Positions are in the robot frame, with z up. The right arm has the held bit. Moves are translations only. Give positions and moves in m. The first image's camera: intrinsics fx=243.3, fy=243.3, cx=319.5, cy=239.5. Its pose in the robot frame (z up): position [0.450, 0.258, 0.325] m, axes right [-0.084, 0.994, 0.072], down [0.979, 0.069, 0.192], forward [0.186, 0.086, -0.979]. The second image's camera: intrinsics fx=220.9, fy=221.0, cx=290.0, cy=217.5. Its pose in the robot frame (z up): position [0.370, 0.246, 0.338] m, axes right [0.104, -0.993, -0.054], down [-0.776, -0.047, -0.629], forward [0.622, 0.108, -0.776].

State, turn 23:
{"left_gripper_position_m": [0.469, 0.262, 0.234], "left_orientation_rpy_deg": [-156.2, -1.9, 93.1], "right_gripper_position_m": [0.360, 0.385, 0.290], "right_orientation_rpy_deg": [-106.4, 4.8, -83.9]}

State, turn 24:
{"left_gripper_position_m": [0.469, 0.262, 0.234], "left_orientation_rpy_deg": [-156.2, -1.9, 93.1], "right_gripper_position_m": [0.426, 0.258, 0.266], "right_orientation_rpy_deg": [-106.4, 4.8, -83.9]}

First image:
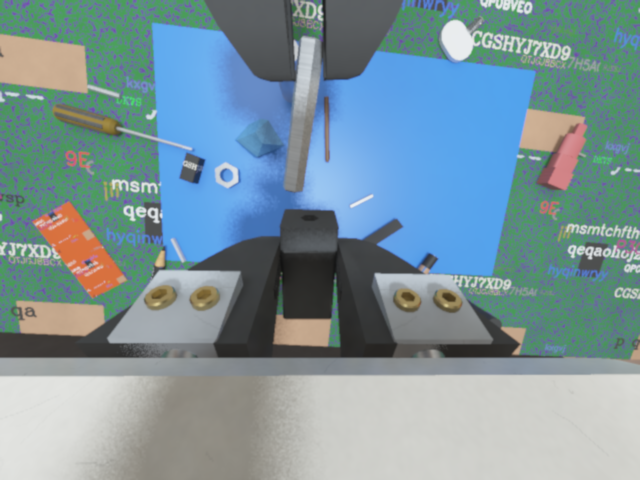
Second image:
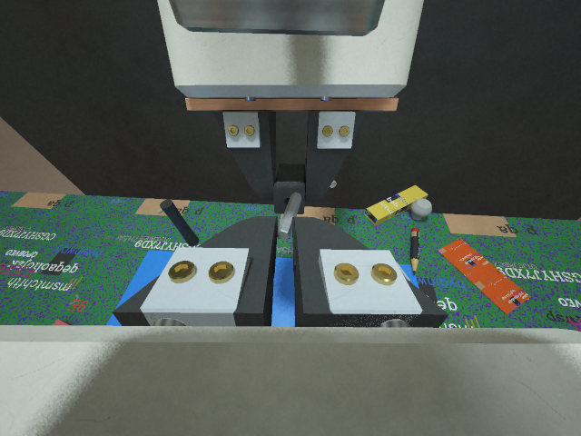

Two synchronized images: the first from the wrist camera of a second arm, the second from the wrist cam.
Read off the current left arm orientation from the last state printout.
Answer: [-156.2, -1.9, 93.1]
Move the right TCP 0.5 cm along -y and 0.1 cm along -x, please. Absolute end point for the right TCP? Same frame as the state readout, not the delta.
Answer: [0.425, 0.253, 0.266]
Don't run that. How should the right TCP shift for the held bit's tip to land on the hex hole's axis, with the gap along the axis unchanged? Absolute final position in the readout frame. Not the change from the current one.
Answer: [0.423, 0.263, 0.255]
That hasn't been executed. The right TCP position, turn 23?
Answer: [0.360, 0.385, 0.290]
